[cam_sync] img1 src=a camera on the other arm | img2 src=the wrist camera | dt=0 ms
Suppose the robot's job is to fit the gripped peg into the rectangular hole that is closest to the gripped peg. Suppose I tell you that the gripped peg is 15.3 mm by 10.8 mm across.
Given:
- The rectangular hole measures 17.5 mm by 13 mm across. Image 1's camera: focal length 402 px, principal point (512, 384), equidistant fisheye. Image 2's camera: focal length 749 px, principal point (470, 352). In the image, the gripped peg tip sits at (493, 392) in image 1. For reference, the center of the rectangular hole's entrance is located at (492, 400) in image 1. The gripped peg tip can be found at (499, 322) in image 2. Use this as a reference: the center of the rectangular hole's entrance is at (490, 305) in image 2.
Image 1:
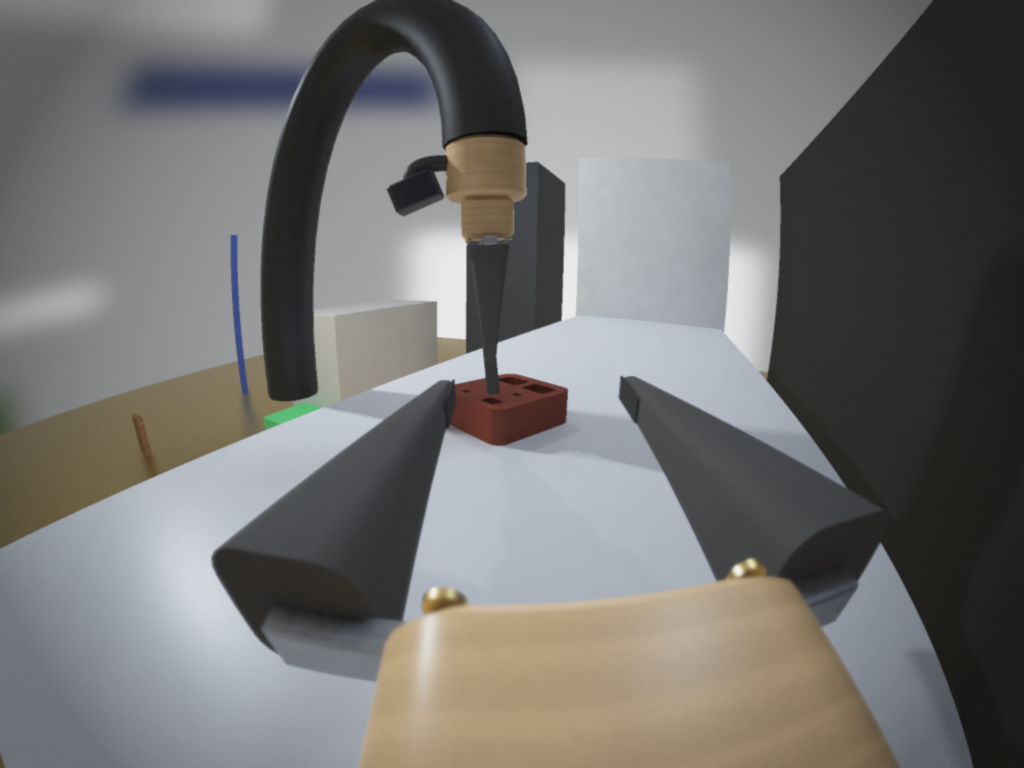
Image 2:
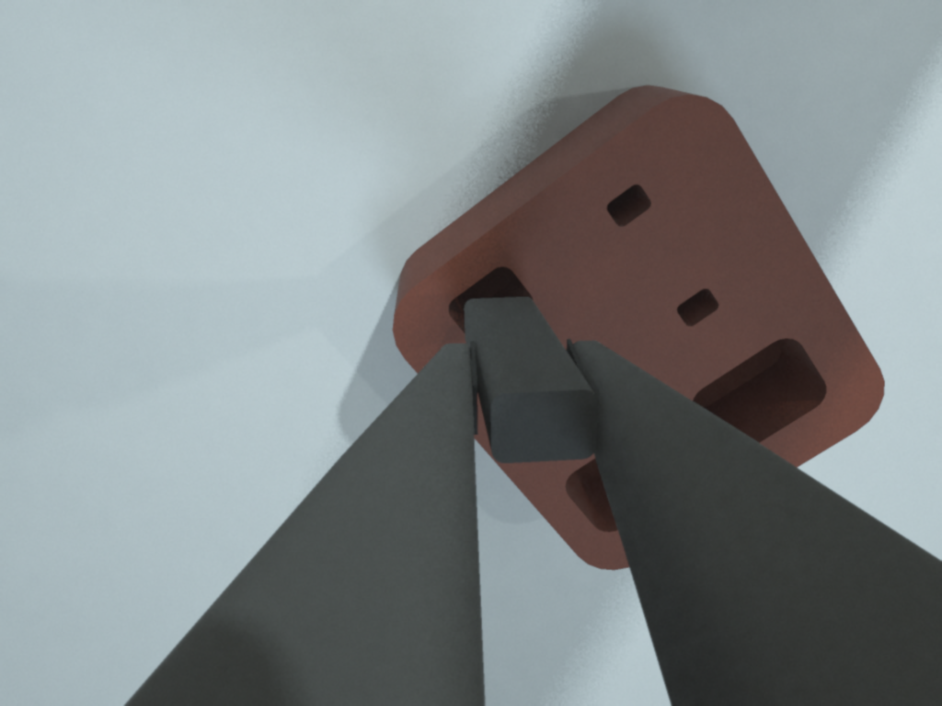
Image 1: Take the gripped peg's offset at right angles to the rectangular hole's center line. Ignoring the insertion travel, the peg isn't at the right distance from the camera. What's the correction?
Bring it closer to the camera.
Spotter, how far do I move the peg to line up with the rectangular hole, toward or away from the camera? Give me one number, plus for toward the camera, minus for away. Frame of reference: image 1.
+1.6 mm
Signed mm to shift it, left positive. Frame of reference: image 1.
1.1 mm
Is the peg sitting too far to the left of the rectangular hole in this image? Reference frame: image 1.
No
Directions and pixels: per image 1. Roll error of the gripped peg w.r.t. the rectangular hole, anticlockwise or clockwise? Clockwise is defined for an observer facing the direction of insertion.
clockwise
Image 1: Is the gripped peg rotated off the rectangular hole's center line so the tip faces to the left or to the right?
right
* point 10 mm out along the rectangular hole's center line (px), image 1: (492, 389)
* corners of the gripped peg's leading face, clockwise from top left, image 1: (486, 390), (498, 389), (500, 393), (487, 395)
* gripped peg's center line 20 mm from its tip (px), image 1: (491, 369)
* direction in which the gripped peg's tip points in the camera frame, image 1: [0.08, 0.97, 0.25]
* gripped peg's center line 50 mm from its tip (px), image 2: (535, 405)
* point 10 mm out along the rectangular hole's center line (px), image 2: (493, 321)
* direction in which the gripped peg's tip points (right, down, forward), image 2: [-0.07, -0.30, 0.95]
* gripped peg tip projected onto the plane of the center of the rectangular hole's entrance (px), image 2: (497, 310)
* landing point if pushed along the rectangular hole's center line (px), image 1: (493, 400)
